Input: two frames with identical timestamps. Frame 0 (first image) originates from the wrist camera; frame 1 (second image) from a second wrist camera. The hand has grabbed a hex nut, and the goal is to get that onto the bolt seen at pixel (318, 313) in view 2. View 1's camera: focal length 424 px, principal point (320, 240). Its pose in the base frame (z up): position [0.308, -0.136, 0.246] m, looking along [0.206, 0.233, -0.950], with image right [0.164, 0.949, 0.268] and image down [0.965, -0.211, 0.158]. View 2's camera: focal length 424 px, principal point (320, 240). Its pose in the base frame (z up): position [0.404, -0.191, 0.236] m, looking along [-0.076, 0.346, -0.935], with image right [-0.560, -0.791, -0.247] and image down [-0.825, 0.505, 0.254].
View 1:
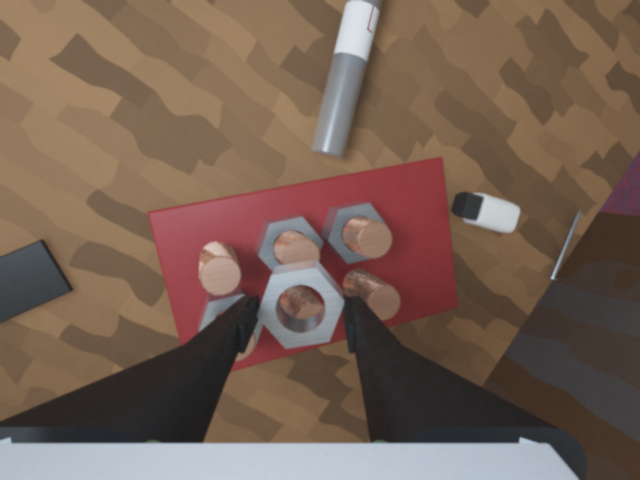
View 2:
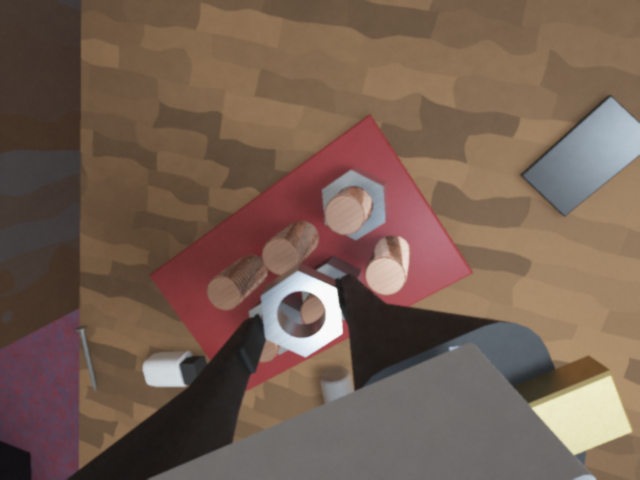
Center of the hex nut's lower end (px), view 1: (302, 297)
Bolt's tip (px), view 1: (301, 257)
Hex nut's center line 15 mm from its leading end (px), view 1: (300, 307)
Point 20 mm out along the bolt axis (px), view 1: (311, 266)
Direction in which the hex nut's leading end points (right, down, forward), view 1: [0.00, -0.16, 0.99]
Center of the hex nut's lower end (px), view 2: (303, 302)
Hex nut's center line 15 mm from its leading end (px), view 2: (301, 313)
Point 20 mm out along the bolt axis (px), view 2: (307, 332)
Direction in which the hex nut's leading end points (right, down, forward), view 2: [0.00, -0.16, 0.99]
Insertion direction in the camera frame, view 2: [0.25, -0.25, 0.94]
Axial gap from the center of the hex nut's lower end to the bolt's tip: 20.0 mm
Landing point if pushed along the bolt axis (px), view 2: (314, 286)
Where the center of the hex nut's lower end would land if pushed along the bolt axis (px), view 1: (293, 285)

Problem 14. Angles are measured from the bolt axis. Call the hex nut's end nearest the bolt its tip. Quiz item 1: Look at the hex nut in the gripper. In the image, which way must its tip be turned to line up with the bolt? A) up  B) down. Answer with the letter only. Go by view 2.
A

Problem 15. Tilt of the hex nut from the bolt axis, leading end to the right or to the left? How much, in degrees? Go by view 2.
Left, 14.2°

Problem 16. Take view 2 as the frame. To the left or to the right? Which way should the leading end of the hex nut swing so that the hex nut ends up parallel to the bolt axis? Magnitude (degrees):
Right, 14.2°

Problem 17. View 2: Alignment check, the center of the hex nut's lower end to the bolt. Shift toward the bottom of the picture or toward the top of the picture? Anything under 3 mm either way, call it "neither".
Down

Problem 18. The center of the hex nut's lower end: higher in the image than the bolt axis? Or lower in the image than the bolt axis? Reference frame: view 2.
Higher

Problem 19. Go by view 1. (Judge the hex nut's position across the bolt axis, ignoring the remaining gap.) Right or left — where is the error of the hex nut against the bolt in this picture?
Left

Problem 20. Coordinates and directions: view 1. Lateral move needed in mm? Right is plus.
4.5 mm
